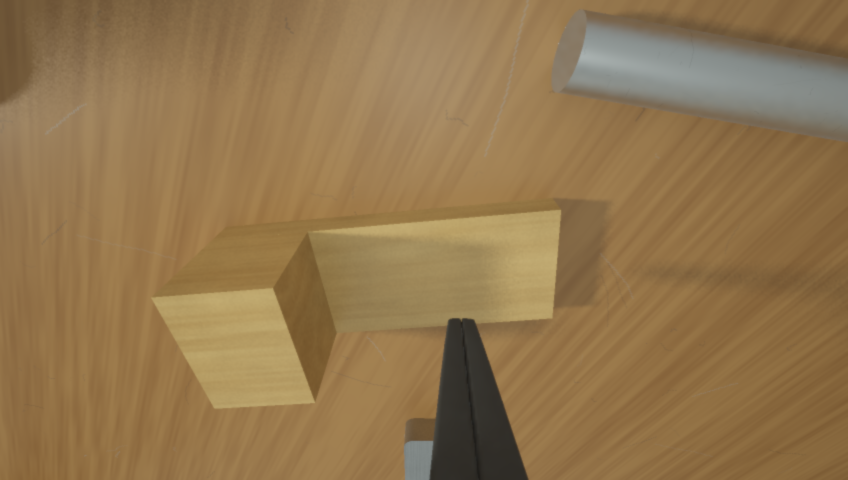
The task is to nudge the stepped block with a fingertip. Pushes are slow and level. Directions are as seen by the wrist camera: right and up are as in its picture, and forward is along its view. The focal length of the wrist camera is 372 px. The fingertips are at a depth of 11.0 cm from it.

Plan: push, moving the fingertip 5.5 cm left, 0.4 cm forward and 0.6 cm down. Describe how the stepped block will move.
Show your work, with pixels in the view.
The push goes from [460, 323] to [281, 340].
In the view, it goes mostly left.
The center of mass is at [334, 293]. Projected to the push's height, it's at [318, 335].
The push's line passes through the center of mass.
Pushing left, through the center of mass, slides it with almost no turn.
Answer: It slides along with almost no turn.

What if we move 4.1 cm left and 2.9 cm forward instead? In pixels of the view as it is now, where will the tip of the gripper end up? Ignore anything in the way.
[344, 306]

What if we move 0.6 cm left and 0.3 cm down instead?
[440, 334]

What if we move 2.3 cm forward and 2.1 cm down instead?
[454, 367]

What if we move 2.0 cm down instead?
[460, 390]
